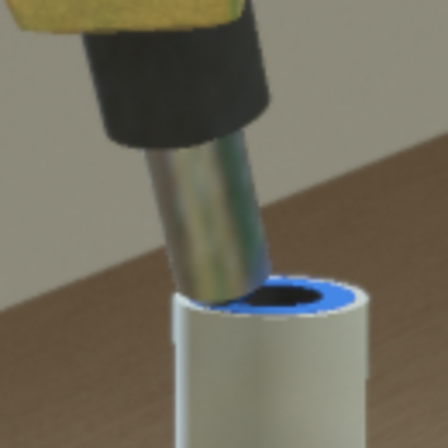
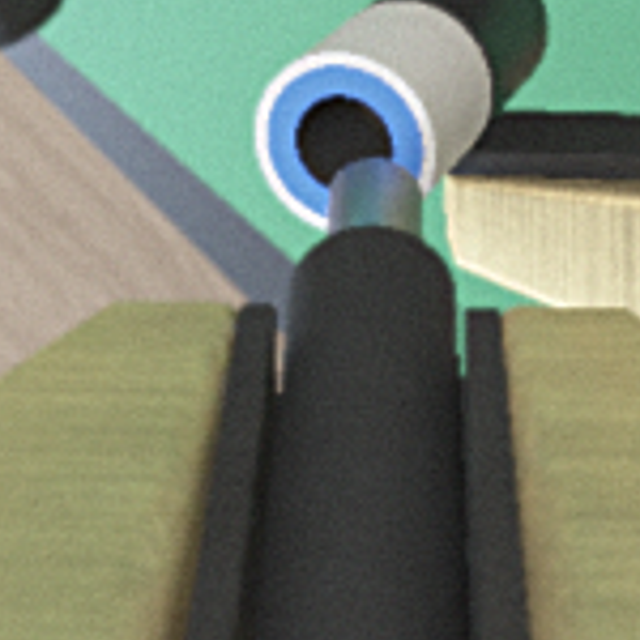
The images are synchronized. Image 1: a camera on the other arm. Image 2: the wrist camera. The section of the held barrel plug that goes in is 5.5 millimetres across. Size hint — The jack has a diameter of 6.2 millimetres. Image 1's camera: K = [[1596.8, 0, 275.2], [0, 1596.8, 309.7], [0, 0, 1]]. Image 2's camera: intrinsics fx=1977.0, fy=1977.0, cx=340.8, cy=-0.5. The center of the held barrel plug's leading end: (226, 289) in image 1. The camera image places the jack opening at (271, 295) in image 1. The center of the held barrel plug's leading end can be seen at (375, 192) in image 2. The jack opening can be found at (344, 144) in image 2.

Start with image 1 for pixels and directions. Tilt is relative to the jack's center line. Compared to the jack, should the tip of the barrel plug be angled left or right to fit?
Left.
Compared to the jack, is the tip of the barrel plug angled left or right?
Right.
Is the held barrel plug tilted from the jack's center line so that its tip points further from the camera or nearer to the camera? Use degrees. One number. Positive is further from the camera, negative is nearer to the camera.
17
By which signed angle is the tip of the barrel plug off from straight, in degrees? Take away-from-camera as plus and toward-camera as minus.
+17°
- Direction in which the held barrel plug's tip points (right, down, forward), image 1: [0.17, 0.85, 0.50]
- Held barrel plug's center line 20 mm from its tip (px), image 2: (369, 399)
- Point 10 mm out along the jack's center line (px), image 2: (281, 203)
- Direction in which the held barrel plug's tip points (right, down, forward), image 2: [0.03, -0.42, 0.91]
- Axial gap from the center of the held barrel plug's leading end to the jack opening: 1 mm
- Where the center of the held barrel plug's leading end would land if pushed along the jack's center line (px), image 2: (380, 187)
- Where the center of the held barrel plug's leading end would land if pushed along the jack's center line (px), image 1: (226, 303)
